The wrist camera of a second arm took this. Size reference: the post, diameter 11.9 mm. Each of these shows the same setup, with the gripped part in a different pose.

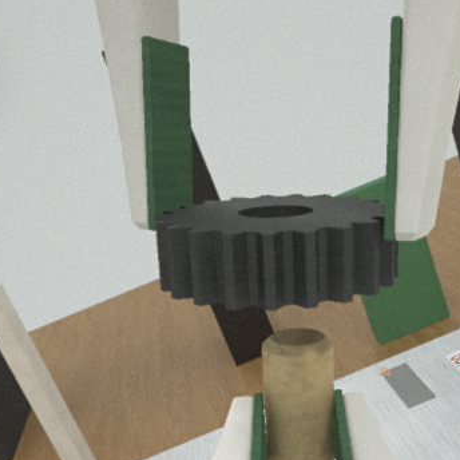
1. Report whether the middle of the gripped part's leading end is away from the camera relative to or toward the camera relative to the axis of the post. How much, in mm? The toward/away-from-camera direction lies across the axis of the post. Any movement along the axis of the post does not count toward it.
Away, 6.3 mm
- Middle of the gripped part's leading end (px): (278, 276)
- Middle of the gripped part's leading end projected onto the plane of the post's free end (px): (279, 325)
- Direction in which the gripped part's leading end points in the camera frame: [0.04, 0.95, 0.30]

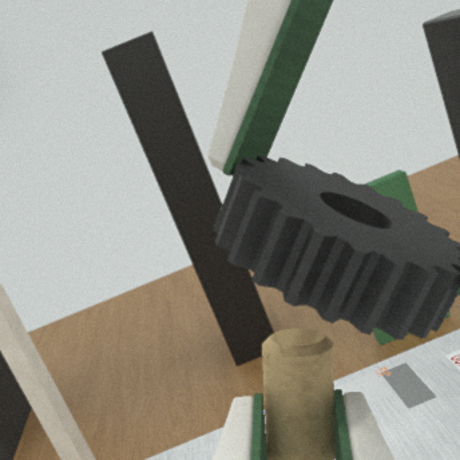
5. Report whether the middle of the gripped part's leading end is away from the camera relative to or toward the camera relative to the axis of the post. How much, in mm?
Away, 2.8 mm
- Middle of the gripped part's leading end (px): (328, 270)
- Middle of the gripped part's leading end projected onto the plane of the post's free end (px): (329, 330)
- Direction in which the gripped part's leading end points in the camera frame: [-0.35, 0.83, 0.42]

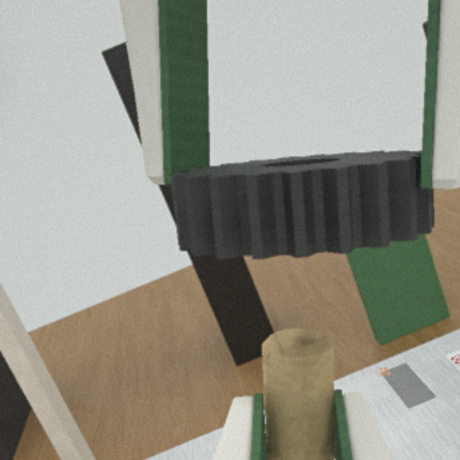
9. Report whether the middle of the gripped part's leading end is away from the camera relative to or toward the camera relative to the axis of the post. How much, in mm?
Toward, 0.1 mm
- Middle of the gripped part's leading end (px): (304, 234)
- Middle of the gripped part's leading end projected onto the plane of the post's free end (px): (307, 336)
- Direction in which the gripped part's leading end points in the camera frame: [0.08, 0.96, 0.27]

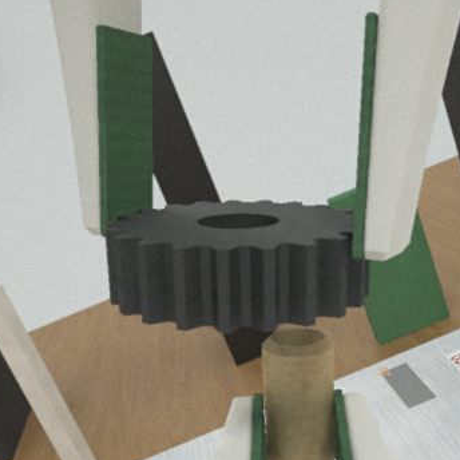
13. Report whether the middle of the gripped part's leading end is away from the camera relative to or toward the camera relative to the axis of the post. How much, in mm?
Toward, 3.8 mm
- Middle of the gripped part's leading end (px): (239, 291)
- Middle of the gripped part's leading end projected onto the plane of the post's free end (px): (242, 346)
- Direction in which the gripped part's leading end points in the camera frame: [0.01, 0.95, 0.32]

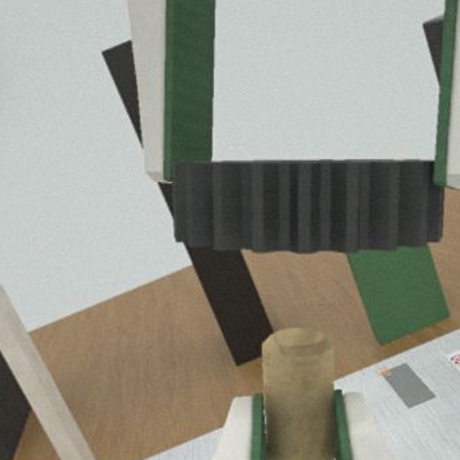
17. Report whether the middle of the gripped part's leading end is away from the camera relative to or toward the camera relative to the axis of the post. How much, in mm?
Toward, 5.0 mm
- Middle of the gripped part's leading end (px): (306, 236)
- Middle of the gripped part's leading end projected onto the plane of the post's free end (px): (309, 346)
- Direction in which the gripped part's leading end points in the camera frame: [0.01, 0.97, 0.23]
